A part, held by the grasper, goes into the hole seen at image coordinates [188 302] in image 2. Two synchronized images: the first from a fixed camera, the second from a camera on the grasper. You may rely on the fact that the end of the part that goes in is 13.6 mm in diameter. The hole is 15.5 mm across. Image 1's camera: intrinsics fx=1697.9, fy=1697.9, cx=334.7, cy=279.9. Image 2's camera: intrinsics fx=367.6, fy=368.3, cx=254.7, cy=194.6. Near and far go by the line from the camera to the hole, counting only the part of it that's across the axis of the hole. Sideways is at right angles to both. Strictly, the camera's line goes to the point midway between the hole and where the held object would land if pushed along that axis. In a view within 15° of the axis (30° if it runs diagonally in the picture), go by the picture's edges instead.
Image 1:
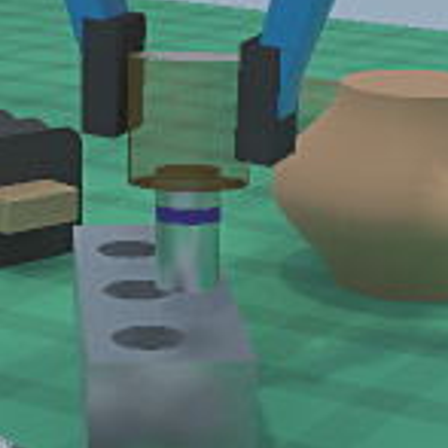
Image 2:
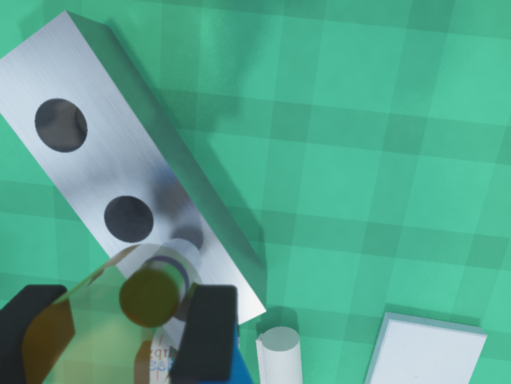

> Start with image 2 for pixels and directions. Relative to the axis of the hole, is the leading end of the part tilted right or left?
Right

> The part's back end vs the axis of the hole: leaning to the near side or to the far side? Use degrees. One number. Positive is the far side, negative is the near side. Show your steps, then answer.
Leading end at [179, 259]
30 mm back along its center line: [139, 311]
If it were straight, that would be at [145, 322]
The difference has a component of 6.6 px to the near side
At about 3.9 px/mm, that's 6.6 / 3.9 = 1.7 mm
Its back end leans asin(1.7 / 30) = 3° that way, so its leading end points to the far side
=> -3

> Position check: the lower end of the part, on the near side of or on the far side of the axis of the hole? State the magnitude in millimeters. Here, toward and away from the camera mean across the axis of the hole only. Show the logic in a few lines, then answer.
Image 2: leading end at [179, 259], hole at [188, 302]
Image 1: leading end at [187, 286], hole at [149, 337]
Let g be the gap along the axis, d the offset away from image 2's camera, and s the offset to the right in image 2
s ≈ -7.9 mm
In image 2 it looks -10.3 mm out along the axis: 0.57 g + 0.82 d + 0.04 s = -10.3
In image 1 it looks 10.8 mm out along the axis: 0.95 g - 0.2 d - 0.25 s = 10.8
Solving: g = 5.9 mm, d = -16.3 mm
=> 16.3 mm to the near side
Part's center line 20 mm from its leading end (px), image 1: [188, 193]
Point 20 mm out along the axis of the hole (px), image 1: [150, 243]
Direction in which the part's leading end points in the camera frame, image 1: [-0.03, 0.98, 0.20]
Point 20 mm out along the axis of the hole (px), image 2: [171, 343]
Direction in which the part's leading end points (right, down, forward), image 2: [0.09, -0.20, 0.98]
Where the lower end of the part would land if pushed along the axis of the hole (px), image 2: [184, 251]
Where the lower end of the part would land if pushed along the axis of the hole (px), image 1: [186, 313]
